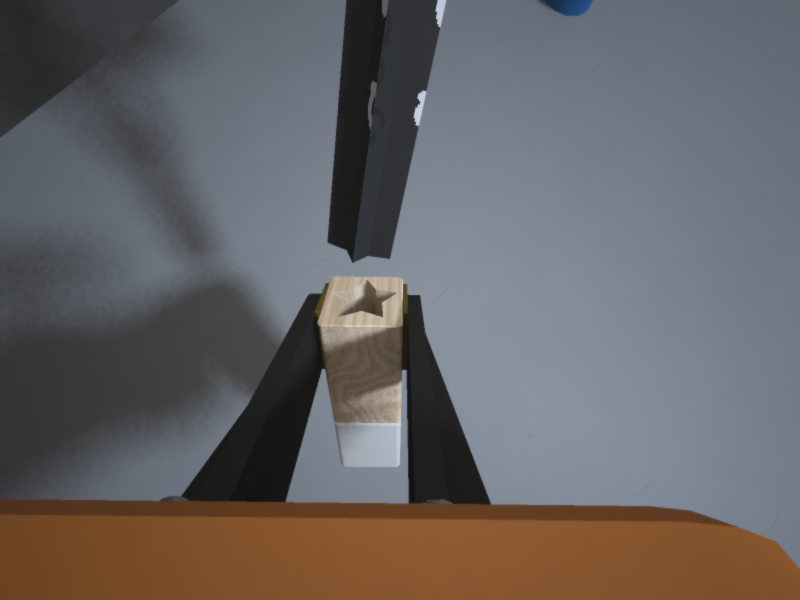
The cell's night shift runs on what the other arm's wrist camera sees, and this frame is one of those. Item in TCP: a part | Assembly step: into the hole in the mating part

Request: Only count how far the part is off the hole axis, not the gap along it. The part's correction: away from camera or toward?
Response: Toward the camera.

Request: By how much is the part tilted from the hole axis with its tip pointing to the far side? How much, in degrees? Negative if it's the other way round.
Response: 4

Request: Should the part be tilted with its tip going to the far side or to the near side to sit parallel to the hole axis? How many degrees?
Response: near side, 4 deg

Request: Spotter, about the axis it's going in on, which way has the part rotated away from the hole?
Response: Counterclockwise

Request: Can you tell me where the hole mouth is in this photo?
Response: [363, 298]

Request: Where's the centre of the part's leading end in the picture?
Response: [361, 245]

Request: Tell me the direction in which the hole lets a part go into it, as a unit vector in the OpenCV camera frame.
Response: [-0.01, 0.80, 0.60]

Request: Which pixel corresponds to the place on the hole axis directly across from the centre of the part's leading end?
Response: [361, 259]

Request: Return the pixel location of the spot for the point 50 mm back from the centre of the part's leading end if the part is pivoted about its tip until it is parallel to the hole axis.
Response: [349, 56]

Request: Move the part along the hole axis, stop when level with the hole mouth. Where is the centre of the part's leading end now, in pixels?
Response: [363, 284]
